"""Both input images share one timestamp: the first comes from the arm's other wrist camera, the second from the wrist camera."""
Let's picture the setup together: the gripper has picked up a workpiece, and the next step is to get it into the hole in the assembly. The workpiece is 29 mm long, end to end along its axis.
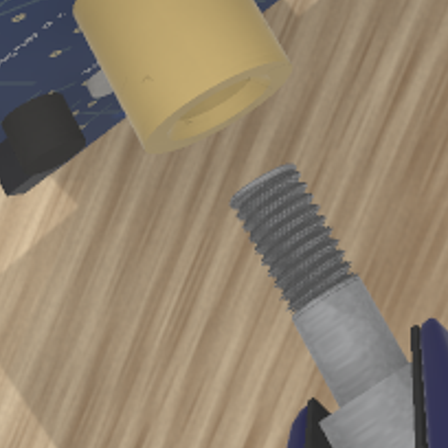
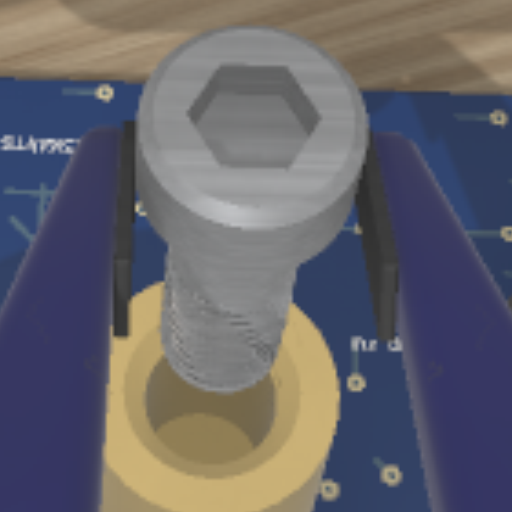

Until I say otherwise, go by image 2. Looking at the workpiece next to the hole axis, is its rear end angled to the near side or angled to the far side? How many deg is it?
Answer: 0 degrees
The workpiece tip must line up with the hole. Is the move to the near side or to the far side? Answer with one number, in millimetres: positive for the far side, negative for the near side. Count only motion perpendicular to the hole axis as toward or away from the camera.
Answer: 0
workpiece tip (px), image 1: (261, 182)
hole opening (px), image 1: (220, 108)
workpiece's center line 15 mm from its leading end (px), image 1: (336, 316)
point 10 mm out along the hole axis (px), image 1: (266, 191)
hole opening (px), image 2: (212, 391)
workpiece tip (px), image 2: (220, 336)
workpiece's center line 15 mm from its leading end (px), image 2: (236, 231)
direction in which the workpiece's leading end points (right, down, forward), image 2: [-0.06, 0.61, 0.79]
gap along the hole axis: 9 mm
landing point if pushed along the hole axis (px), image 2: (212, 390)
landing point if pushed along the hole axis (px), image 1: (220, 108)
